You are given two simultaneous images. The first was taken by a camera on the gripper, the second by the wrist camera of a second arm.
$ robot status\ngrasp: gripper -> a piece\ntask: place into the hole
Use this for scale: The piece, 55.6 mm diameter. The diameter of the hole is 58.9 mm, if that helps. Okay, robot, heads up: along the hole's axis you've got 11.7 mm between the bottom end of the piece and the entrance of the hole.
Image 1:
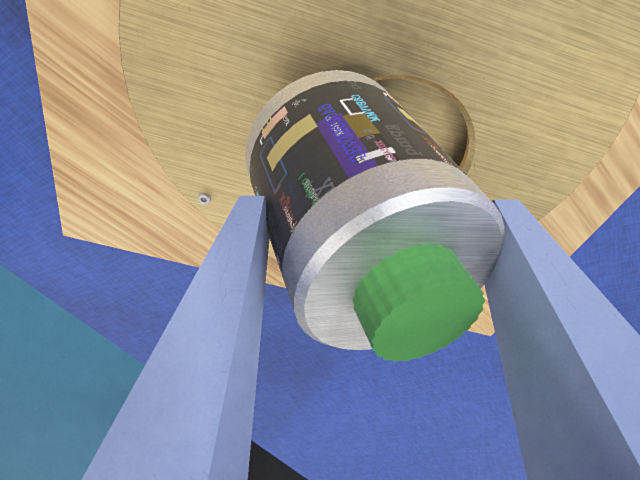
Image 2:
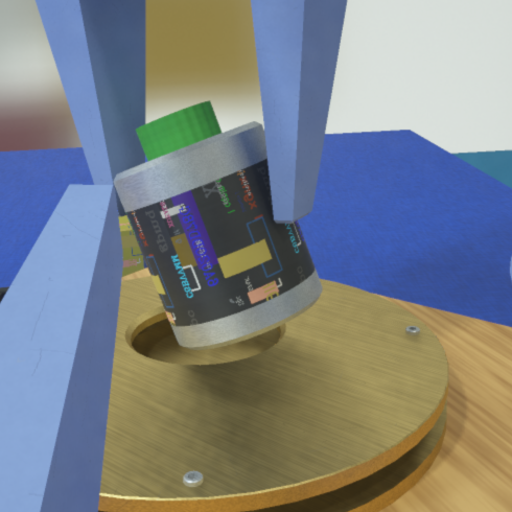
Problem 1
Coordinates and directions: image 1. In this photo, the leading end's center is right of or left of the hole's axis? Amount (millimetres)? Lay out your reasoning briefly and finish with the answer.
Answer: Leading end at (323, 147), hole at (389, 156)
Gap along the axis ≈ 11.7 mm
Pushed straight in, it lands at (325, 130)
Its miss has a component of 63.9 px left
Scale that way ≈ 2.69 px/mm
Offset = 63.9 / 2.69 = 23.8 mm
Final answer: left, 23.8 mm
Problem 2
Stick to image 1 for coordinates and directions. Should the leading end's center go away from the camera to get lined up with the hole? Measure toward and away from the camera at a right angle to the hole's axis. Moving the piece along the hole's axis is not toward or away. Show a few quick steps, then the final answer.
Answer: Image 1: leading end at (323, 147), hole at (389, 156)
Image 2: leading end at (251, 318), hole at (205, 328)
Let g be the gap along the axis, d the offset away from image 1's camera, and s the offset to the right in image 1
s ≈ -23.8 mm
In image 1 it looks -6.1 mm out along the axis: 0.54 g + 0.84 d + 0.11 s = -6.1
In image 2 it looks 2.4 mm out along the axis: 0.91 g + 0.37 d + 0.17 s = 2.4
Solving: g = 11.9 mm, d = -11.8 mm
Final answer: yes
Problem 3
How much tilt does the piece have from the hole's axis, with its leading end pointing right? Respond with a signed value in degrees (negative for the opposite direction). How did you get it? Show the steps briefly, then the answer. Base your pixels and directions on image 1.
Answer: Leading end at (323, 147)
50 mm back along its center line: (380, 243)
If it were straight, that would be at (313, 247)
The difference has a component of 66.7 px right
At about 3.76 px/mm, that's 66.7 / 3.76 = 17.7 mm
Its tail end leans asin(17.7 / 50) = 21° that way, so its leading end points left
Final answer: -21
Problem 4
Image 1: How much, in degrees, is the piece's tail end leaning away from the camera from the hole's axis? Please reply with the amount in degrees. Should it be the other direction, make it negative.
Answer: 2
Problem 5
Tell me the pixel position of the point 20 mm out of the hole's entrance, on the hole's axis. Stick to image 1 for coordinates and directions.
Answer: (392, 187)
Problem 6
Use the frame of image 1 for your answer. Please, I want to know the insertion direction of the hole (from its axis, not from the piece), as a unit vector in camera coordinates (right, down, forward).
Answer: [0.06, -0.68, 0.73]
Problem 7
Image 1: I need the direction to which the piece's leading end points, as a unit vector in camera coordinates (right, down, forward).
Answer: [-0.30, -0.66, 0.69]
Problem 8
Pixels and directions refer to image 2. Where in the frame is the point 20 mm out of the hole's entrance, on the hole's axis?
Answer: (202, 280)
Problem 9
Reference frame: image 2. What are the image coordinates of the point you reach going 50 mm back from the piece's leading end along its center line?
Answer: (201, 189)
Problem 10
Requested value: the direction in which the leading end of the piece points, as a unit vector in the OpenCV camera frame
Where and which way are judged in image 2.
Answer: [0.36, 0.92, 0.15]
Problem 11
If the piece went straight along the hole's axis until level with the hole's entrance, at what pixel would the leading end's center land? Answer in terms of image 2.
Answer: (252, 348)
